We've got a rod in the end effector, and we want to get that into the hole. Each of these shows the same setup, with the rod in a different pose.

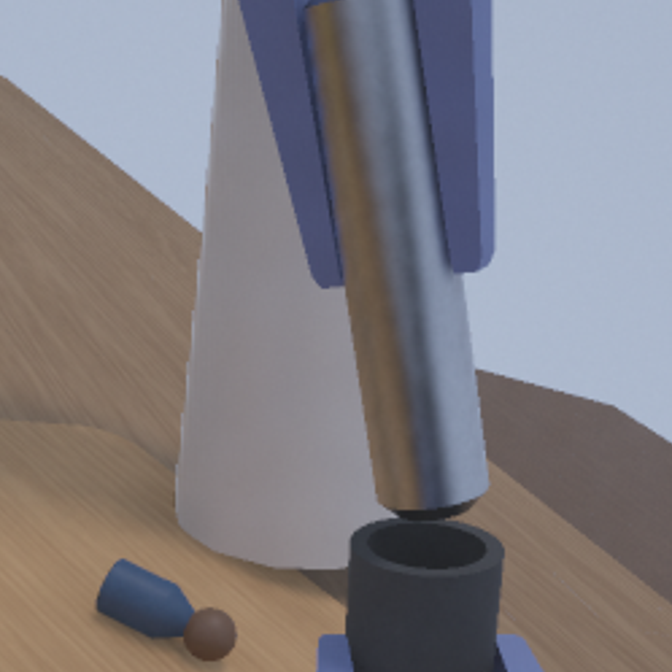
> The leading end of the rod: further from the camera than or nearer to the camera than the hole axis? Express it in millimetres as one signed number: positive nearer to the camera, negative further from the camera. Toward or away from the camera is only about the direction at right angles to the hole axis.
-1.7
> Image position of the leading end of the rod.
(434, 508)
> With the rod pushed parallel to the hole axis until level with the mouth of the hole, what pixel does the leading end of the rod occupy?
(432, 539)

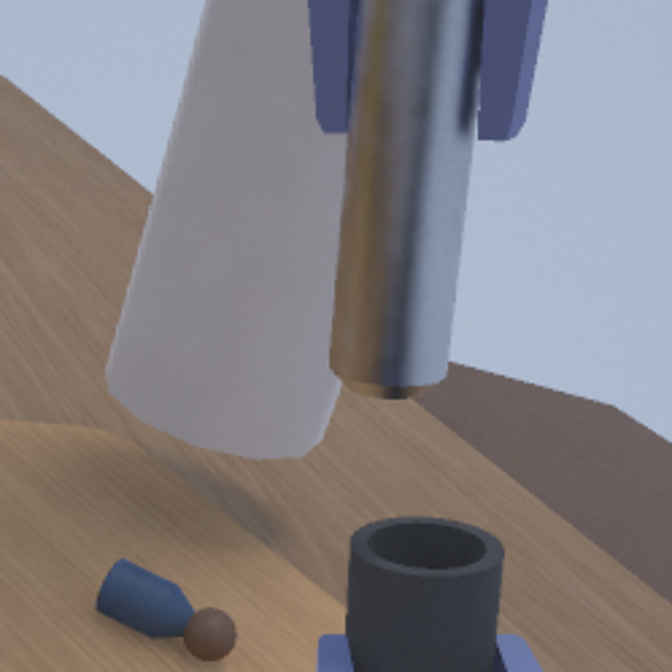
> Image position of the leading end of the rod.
(385, 387)
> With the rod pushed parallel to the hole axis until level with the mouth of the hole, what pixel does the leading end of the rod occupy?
(376, 544)

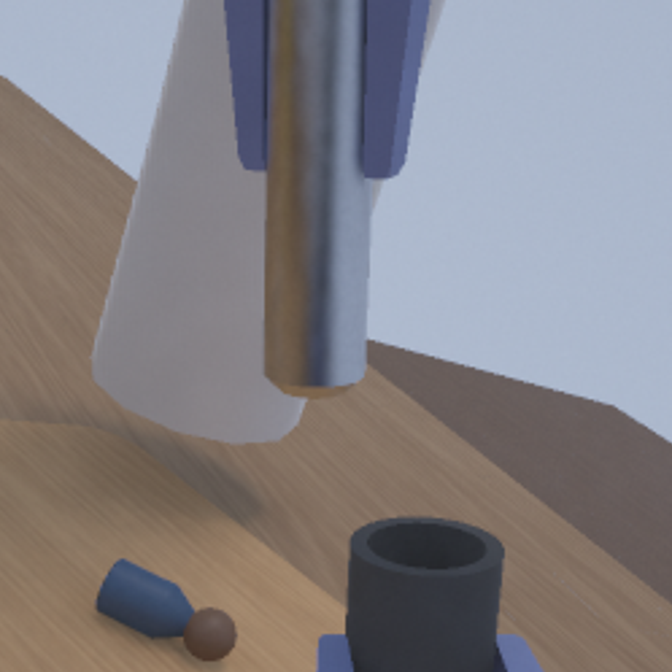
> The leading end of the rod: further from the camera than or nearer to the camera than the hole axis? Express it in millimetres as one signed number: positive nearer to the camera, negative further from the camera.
-18.3
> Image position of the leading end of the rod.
(313, 388)
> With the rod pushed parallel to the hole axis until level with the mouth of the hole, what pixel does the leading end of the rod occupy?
(310, 477)
